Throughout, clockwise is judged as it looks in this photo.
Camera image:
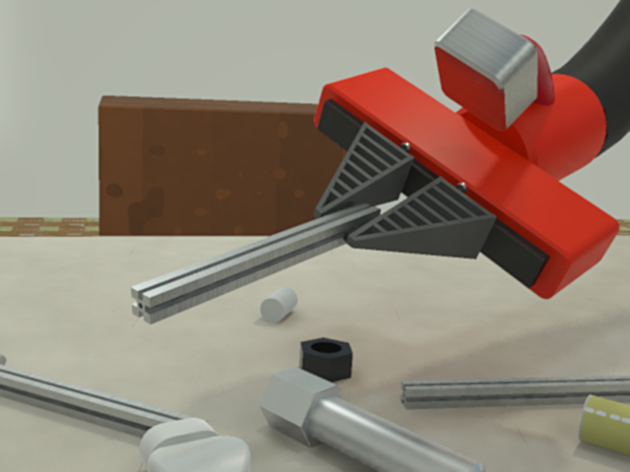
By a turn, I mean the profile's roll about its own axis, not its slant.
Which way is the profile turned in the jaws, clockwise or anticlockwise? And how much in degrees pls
19° anticlockwise

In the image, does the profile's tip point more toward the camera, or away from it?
Toward

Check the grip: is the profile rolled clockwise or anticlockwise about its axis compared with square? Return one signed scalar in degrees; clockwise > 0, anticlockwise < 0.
-19
